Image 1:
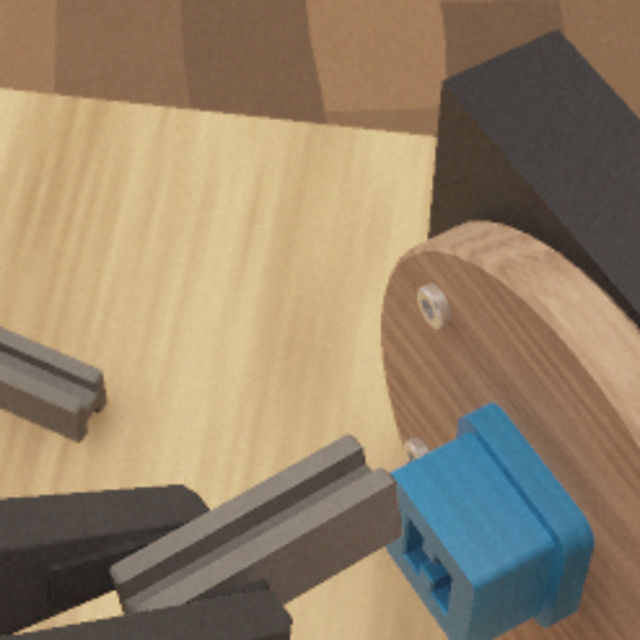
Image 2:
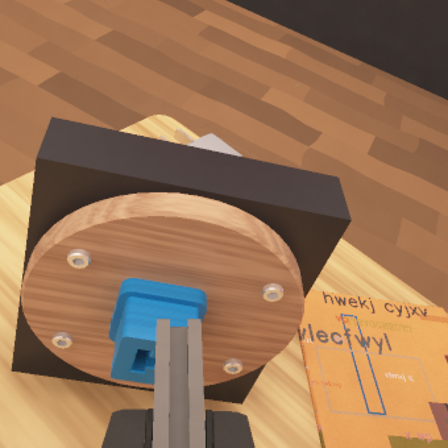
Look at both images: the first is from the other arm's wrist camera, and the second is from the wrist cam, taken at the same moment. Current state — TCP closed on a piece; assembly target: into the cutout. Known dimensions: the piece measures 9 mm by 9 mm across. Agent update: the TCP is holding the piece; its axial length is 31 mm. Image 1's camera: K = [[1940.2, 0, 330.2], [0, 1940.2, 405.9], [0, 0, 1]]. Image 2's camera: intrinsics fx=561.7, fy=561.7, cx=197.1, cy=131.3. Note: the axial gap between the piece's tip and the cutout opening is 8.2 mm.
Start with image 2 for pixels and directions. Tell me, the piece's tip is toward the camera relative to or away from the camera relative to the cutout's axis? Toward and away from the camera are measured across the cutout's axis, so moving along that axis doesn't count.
Toward
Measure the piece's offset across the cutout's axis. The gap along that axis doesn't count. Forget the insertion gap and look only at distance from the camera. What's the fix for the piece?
Move it away from the camera.
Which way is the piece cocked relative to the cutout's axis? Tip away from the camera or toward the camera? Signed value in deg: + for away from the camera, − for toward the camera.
-1
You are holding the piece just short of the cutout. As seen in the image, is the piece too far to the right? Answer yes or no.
Yes
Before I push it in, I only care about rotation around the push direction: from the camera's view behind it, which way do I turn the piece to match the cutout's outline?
Clockwise
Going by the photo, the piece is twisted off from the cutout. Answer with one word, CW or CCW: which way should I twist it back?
CW
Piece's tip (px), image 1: (378, 483)
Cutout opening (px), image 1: (426, 565)
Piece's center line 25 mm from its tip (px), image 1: (182, 595)
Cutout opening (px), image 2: (153, 363)
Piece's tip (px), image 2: (178, 330)
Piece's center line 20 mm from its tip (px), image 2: (178, 428)
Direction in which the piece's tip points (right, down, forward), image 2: [-0.03, -0.61, 0.79]
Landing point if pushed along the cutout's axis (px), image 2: (179, 297)
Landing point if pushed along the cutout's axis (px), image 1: (441, 450)
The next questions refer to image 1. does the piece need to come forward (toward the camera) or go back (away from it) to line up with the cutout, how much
back, 24.6 mm
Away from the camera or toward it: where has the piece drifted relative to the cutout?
Toward it
